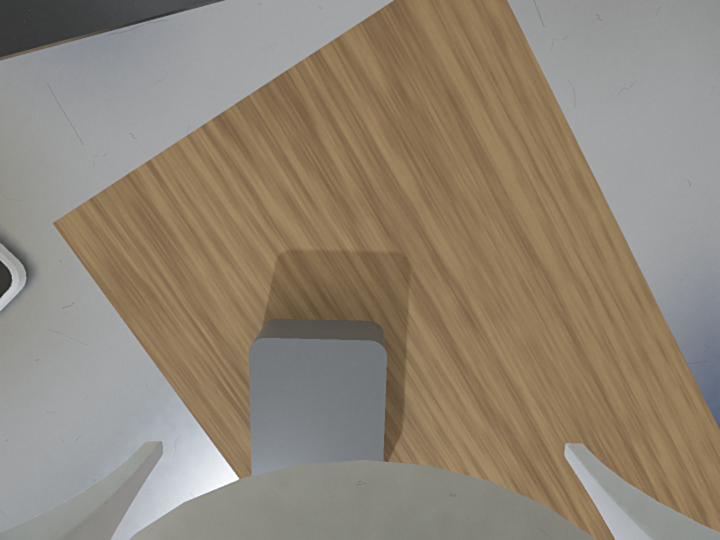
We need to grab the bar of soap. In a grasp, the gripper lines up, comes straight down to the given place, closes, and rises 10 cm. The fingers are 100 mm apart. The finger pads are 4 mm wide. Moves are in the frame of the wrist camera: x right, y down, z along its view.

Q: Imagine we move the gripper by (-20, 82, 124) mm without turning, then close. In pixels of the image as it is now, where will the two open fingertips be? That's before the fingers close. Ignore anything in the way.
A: (221, 521) and (420, 522)

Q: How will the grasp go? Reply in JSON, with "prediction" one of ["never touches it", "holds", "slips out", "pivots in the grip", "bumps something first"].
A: {"prediction": "never touches it"}

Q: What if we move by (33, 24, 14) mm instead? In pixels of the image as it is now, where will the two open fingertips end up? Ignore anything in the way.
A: (300, 516) and (661, 518)

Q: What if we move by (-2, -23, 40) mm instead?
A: (206, 334) and (508, 335)

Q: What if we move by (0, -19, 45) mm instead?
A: (215, 343) and (509, 344)
